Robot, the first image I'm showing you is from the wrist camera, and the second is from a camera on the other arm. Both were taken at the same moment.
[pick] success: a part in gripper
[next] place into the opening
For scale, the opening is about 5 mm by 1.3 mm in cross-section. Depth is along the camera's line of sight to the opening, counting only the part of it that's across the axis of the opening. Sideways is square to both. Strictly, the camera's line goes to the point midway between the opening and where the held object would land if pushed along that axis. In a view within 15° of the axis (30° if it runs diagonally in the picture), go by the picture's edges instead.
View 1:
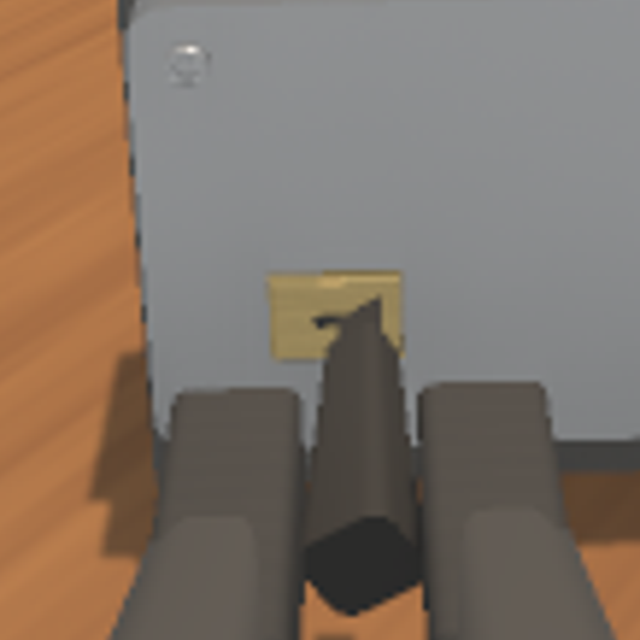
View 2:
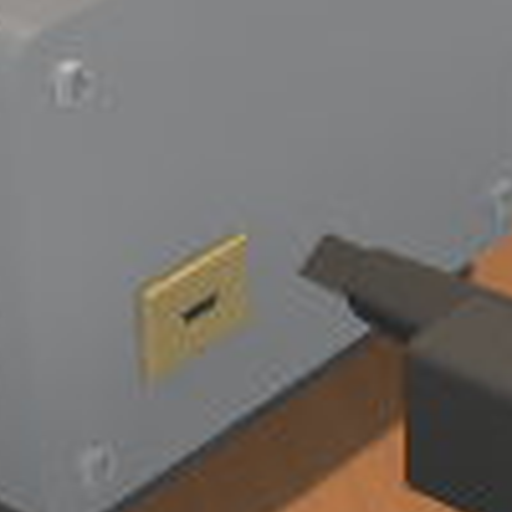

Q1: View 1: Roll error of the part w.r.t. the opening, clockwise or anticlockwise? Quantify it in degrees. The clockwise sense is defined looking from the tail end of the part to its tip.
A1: Unclear from this view: somewhere between 27 degrees anticlockwise and 56 degrees anticlockwise. I'd look again from closer, or from another side.
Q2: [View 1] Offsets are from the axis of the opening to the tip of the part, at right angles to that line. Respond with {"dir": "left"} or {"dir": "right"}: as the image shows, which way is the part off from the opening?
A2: {"dir": "right"}
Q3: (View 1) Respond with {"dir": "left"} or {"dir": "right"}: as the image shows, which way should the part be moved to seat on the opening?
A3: {"dir": "left"}
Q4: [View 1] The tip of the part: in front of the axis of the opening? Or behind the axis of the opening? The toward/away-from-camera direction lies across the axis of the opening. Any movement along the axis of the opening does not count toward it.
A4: In front
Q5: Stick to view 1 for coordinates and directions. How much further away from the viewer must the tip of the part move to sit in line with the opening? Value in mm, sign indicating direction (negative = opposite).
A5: 8.2
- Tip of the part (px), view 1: (362, 310)
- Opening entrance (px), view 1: (336, 321)
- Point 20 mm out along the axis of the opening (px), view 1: (333, 454)
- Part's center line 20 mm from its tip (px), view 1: (362, 463)
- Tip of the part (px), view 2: (313, 255)
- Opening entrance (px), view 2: (200, 308)
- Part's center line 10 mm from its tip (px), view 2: (405, 300)
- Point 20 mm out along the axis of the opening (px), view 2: (379, 390)
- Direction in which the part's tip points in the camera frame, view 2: [-0.78, -0.30, 0.55]
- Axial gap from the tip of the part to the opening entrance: 10.7 mm
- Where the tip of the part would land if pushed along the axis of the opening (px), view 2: (218, 215)
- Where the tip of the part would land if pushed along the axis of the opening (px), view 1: (362, 246)
